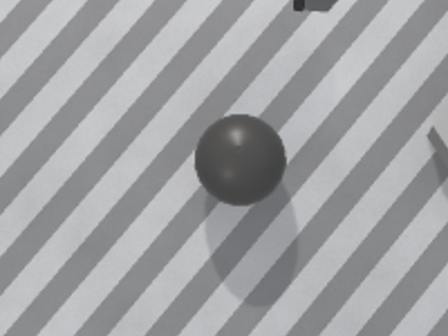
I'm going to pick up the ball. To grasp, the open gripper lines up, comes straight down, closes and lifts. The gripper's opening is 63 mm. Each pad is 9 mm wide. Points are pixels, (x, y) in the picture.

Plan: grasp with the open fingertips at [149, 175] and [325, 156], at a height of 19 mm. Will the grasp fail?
No
